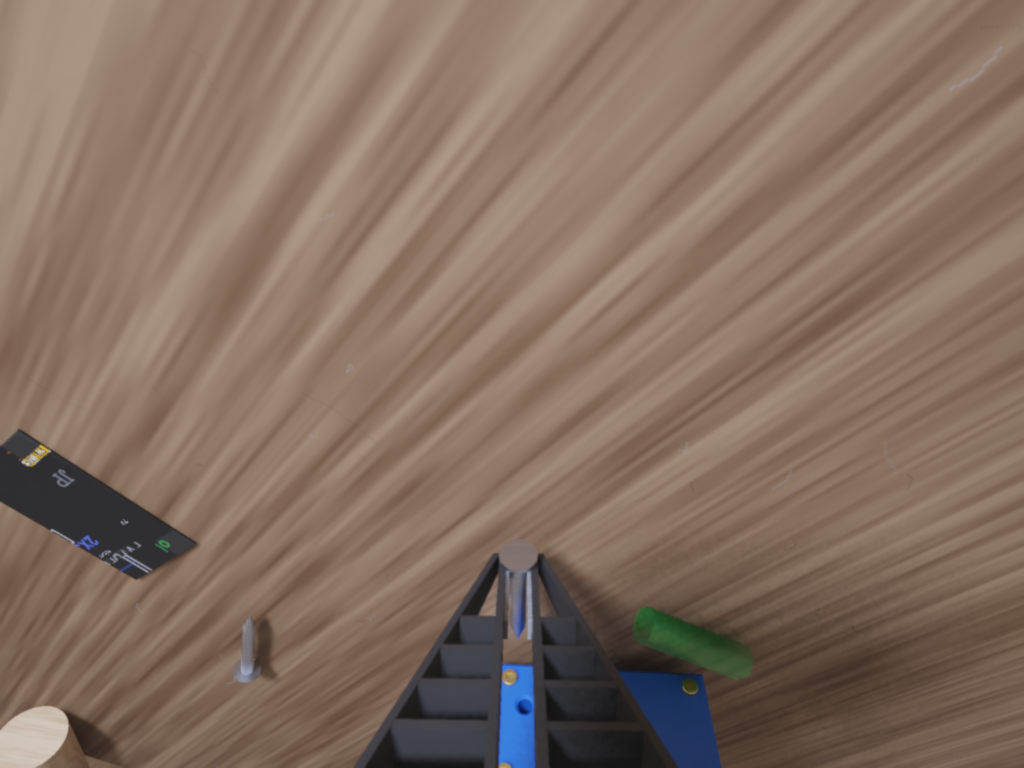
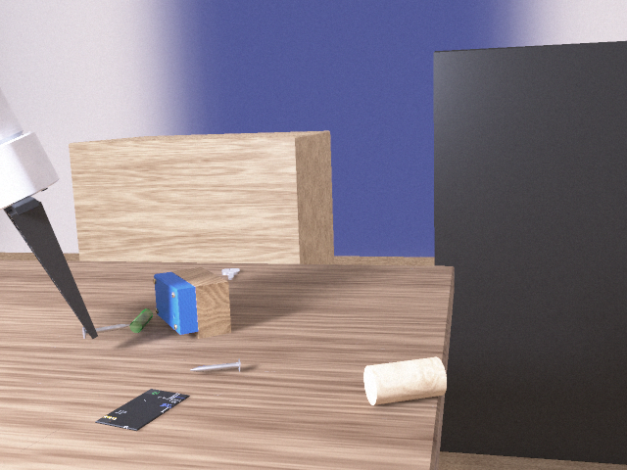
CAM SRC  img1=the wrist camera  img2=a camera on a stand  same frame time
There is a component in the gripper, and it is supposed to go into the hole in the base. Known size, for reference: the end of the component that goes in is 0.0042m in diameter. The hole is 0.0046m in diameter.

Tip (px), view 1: (517, 637)
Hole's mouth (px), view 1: (524, 705)
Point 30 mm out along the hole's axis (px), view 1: (526, 654)
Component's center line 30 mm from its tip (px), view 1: (518, 570)
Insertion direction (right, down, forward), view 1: [0.00, 0.80, 0.60]
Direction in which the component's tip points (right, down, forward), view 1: [0.00, 0.80, 0.60]
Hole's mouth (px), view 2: (174, 316)
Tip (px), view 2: (129, 325)
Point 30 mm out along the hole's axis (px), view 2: (138, 322)
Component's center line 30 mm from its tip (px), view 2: (91, 331)
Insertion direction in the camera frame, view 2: [0.88, -0.11, 0.46]
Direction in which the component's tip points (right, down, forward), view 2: [0.88, -0.11, 0.46]
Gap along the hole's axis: 37.9 mm
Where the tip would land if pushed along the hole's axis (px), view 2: (175, 317)
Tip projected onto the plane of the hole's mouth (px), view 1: (517, 703)
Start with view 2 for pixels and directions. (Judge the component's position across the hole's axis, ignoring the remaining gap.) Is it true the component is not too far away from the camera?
Yes
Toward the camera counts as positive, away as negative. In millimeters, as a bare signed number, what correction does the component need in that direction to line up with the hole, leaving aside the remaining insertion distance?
-2.2
